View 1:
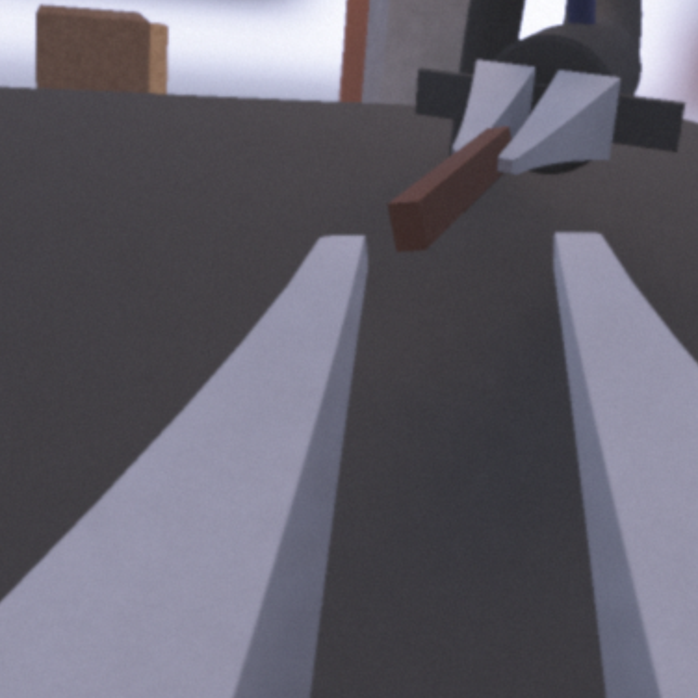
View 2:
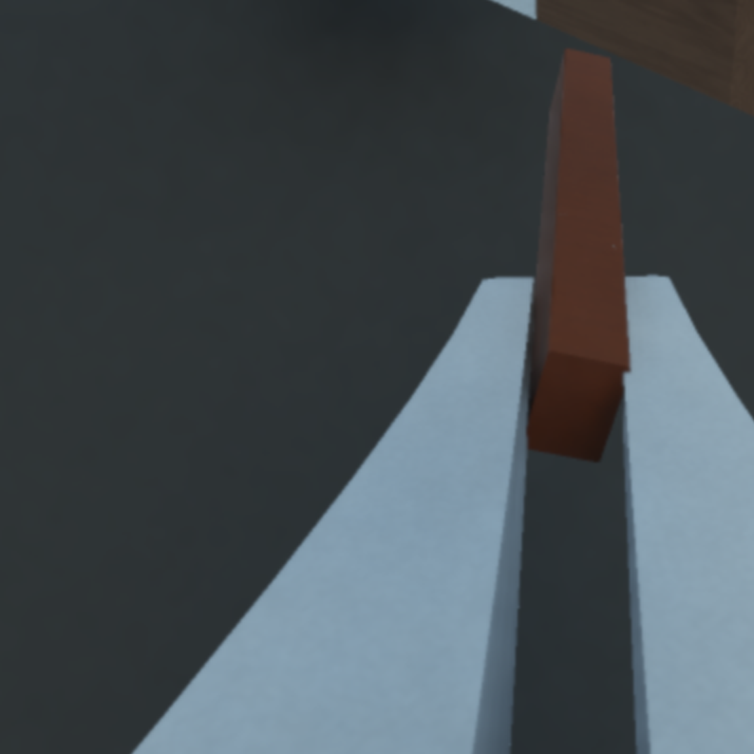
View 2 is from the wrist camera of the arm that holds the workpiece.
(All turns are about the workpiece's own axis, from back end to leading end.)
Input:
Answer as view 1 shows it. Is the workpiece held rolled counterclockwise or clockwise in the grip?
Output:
counterclockwise
